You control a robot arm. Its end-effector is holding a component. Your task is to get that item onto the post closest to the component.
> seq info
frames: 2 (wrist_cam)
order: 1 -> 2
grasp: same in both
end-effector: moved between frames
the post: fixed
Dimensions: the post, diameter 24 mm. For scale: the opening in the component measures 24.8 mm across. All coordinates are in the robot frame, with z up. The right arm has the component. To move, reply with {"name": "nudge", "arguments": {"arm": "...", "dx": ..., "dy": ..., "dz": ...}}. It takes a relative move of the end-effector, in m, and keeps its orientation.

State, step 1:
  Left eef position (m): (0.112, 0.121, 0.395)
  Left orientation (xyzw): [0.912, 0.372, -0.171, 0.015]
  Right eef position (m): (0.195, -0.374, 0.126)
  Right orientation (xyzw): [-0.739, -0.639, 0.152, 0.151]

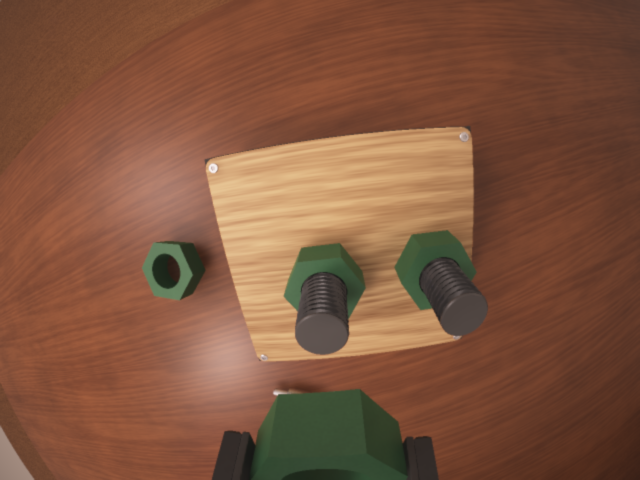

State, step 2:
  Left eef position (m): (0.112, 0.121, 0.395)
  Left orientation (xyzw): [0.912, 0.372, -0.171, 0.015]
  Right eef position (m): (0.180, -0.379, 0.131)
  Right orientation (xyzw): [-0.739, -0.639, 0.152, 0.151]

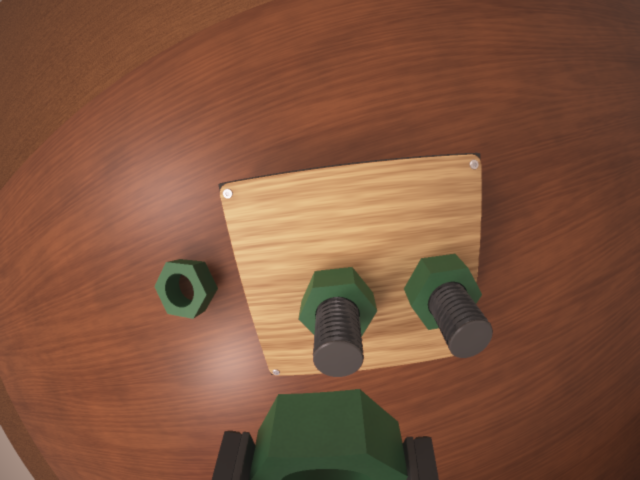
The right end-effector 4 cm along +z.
{"name": "nudge", "arguments": {"arm": "right", "dx": 0.000, "dy": 0.000, "dz": 0.040}}
